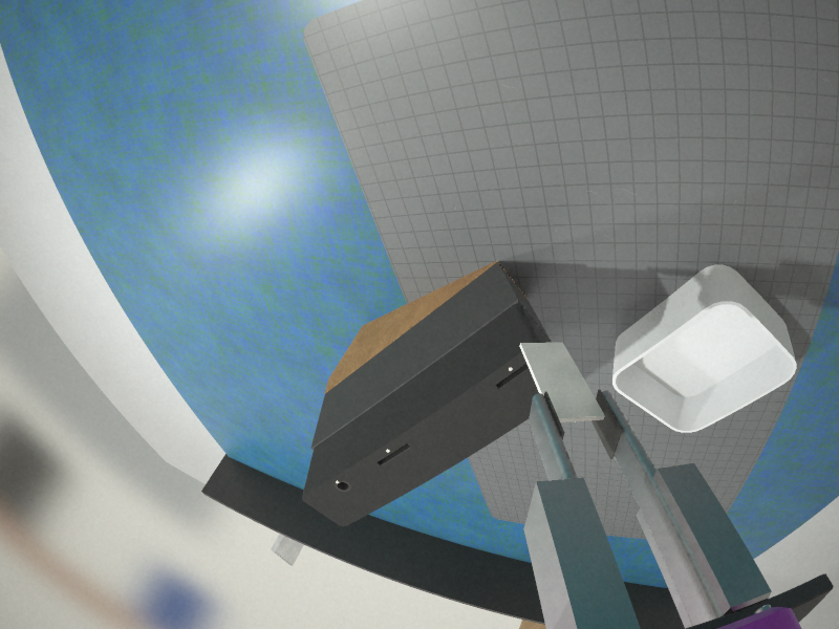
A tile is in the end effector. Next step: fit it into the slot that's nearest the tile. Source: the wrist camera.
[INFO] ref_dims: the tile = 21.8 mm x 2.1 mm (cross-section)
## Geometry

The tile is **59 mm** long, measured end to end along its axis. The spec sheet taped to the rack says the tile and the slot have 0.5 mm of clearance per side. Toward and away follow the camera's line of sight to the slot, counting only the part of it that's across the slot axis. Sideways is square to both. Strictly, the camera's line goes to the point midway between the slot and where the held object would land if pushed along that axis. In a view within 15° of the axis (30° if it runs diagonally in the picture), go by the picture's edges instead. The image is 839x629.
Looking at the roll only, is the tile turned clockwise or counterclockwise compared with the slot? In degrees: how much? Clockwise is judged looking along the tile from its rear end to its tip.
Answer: 41° clockwise
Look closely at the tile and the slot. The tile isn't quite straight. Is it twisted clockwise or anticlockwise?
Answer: clockwise
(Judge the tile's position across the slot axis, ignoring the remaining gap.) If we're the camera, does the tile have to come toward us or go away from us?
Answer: away from us
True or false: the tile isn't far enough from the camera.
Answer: True
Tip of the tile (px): [541, 344]
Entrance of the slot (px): [515, 374]
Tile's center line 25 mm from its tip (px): [555, 371]
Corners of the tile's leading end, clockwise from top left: [520, 342], [562, 342], [561, 345], [519, 346]
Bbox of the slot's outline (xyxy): [495, 359, 535, 388]
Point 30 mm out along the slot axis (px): [528, 410]
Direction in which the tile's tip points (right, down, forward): [-0.02, -0.43, 0.90]
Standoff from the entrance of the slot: 1.1 mm
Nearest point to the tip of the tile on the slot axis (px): [515, 375]
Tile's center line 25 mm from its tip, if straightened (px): [555, 371]
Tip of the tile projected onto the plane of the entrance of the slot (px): [540, 343]
